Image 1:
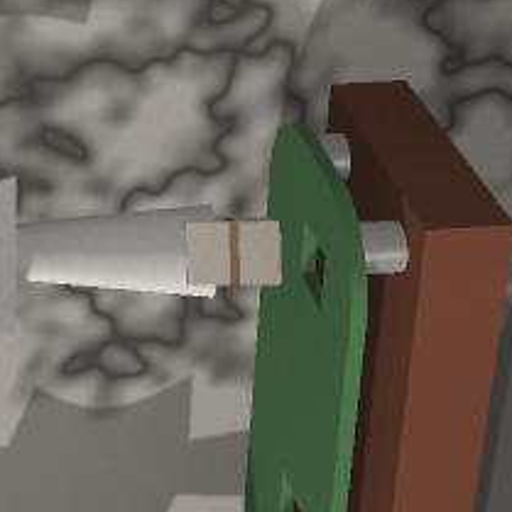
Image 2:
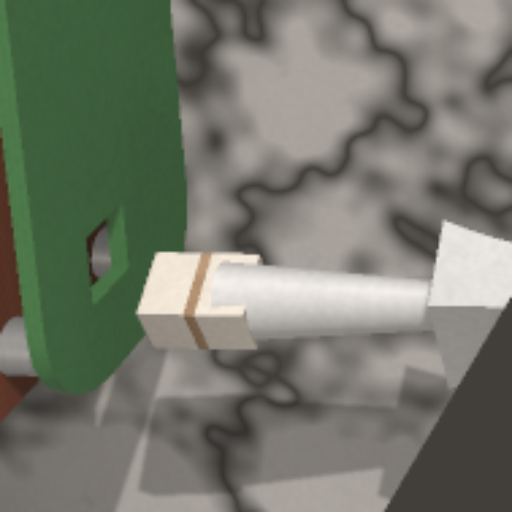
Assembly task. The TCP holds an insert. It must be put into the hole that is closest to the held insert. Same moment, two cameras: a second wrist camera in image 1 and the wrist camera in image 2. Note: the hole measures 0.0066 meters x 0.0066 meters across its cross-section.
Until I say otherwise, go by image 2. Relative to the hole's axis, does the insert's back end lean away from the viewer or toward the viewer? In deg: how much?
4 degrees away

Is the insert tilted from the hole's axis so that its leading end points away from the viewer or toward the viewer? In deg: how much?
4 degrees toward

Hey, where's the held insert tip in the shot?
(154, 300)

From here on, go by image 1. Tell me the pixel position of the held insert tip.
(274, 249)

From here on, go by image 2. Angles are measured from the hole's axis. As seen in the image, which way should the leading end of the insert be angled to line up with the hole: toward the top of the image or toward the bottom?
top

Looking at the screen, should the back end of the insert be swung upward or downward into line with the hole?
downward

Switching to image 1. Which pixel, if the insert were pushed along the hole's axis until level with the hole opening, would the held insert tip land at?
(320, 246)

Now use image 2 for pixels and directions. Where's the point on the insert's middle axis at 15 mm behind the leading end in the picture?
(319, 303)

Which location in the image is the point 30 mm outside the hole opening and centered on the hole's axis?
(428, 269)

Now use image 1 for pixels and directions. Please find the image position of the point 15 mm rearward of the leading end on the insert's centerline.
(127, 250)

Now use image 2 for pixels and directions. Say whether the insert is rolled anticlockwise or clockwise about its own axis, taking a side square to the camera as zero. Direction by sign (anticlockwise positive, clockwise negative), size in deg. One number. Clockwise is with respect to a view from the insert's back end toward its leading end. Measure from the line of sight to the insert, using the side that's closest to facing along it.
-29

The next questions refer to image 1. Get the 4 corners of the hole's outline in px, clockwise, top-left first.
(305, 220), (325, 258), (319, 311), (300, 272)

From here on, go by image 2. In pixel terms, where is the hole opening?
(107, 253)

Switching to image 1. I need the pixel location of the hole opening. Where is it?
(312, 265)

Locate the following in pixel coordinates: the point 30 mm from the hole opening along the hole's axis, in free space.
(27, 285)

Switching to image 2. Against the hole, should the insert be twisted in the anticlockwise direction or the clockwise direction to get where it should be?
clockwise

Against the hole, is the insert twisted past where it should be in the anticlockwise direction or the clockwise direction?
anticlockwise

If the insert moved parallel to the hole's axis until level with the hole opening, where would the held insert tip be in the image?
(102, 297)

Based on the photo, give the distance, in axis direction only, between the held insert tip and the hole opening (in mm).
4.9

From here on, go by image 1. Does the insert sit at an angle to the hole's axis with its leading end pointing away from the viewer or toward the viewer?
toward

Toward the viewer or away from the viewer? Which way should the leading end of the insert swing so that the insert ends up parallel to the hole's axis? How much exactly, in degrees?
3 degrees away

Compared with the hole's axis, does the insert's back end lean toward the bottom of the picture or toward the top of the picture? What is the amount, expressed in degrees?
3 degrees up

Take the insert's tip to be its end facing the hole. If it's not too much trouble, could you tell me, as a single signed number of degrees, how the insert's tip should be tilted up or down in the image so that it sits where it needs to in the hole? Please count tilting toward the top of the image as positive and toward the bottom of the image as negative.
+3°
